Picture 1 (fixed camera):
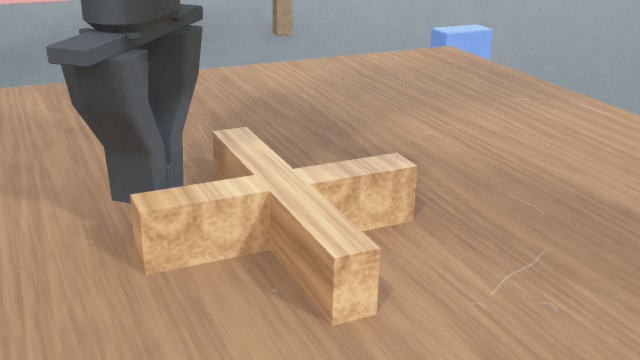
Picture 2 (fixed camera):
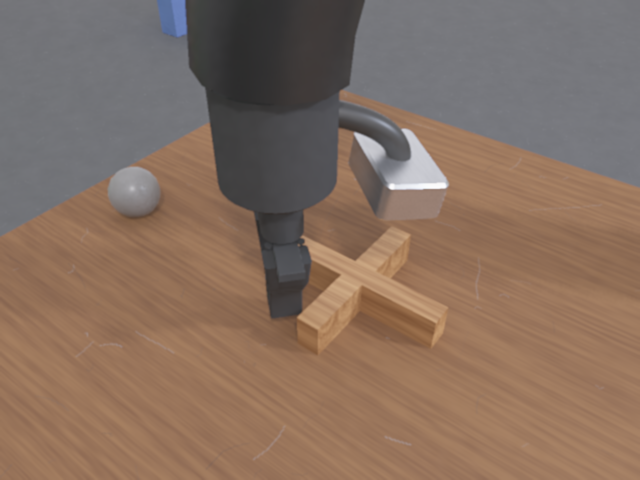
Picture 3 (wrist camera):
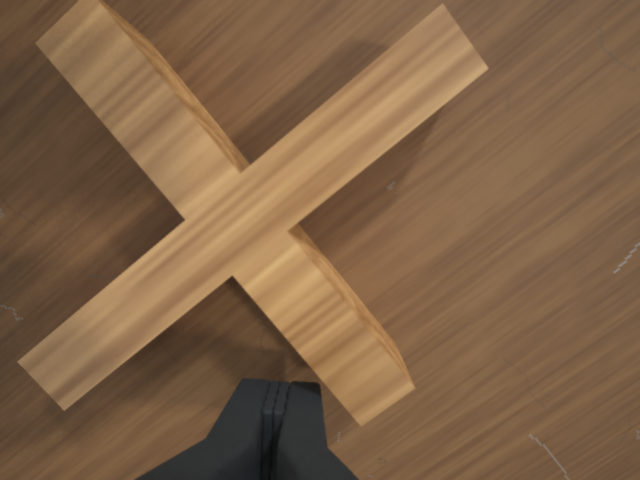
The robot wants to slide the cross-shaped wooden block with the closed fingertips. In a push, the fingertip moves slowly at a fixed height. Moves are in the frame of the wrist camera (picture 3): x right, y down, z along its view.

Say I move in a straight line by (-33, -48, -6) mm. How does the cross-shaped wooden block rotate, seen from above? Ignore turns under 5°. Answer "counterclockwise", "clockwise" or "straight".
clockwise

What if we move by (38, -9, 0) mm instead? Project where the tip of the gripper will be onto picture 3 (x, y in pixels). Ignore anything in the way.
(416, 382)
